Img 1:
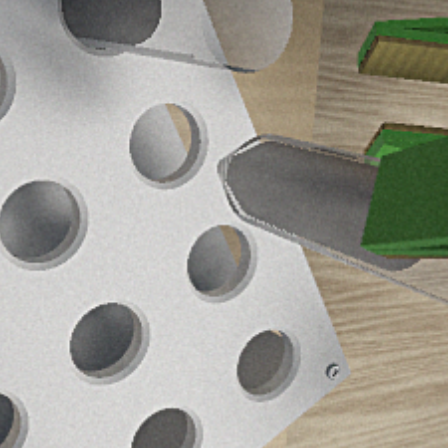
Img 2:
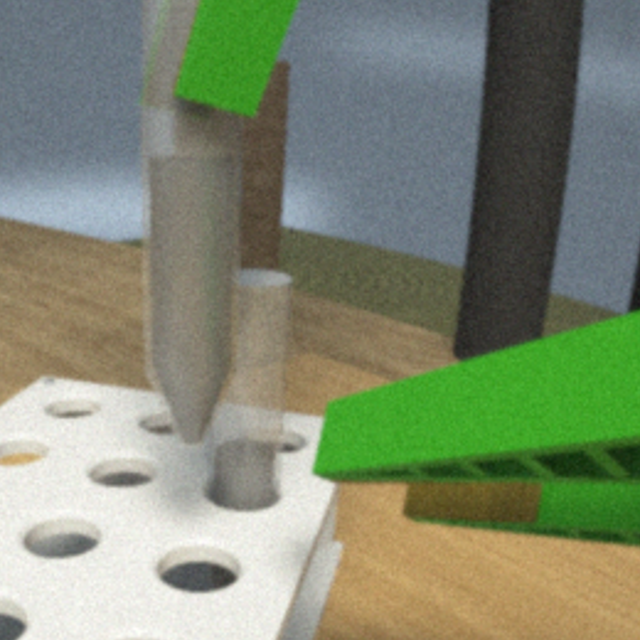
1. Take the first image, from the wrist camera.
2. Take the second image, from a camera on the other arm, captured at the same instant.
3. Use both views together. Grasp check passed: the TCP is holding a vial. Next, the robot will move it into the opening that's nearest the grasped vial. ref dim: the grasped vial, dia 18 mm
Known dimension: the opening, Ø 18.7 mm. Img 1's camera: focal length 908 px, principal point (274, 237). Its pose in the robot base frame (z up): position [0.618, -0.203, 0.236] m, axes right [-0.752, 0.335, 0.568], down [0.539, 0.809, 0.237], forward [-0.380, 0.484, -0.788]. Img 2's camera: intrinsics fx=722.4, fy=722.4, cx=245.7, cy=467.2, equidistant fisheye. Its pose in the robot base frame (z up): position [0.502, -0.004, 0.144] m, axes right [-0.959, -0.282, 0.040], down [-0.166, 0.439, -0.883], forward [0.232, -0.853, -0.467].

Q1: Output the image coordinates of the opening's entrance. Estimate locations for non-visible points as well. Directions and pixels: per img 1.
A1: (168, 144)

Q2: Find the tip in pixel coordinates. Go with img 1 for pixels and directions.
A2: (226, 167)

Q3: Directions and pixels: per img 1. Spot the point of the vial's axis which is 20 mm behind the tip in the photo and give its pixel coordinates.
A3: (277, 184)

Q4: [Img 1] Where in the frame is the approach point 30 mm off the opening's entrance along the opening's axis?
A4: (238, 167)

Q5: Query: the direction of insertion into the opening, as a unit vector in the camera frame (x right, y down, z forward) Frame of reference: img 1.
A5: [-0.57, -0.24, 0.79]

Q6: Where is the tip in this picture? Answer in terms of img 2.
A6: (192, 444)

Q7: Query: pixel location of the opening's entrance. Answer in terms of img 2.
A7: (199, 563)

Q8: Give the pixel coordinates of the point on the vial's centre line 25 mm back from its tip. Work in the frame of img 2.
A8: (191, 323)

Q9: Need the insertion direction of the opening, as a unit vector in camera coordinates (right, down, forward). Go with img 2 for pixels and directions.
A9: [-0.04, 0.88, 0.47]

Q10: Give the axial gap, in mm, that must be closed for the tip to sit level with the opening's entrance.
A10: 28.4 mm

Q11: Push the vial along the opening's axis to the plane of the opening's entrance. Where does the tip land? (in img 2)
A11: (192, 560)

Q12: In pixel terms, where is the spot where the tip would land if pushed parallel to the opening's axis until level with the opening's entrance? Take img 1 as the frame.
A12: (161, 146)

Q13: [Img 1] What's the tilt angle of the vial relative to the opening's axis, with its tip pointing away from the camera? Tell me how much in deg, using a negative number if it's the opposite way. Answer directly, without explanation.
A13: 4

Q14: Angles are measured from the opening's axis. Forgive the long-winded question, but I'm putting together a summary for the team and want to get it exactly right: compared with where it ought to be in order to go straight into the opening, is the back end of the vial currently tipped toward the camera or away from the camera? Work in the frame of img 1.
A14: Toward

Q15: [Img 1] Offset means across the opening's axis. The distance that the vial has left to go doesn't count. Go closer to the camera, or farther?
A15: Farther.

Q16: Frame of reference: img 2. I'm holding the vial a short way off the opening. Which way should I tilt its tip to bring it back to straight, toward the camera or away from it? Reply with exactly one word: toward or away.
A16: away

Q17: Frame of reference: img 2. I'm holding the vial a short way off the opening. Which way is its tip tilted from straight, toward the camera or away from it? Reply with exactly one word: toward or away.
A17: toward

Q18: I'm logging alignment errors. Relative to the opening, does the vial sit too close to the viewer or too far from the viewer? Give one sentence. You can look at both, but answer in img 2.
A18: It sits too far from the viewer.

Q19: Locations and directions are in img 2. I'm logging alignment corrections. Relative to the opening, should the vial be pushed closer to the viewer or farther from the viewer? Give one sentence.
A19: It should be pushed closer to the viewer.

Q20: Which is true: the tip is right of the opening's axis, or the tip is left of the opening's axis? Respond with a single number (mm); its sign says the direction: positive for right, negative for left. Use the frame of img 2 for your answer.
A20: -1.5
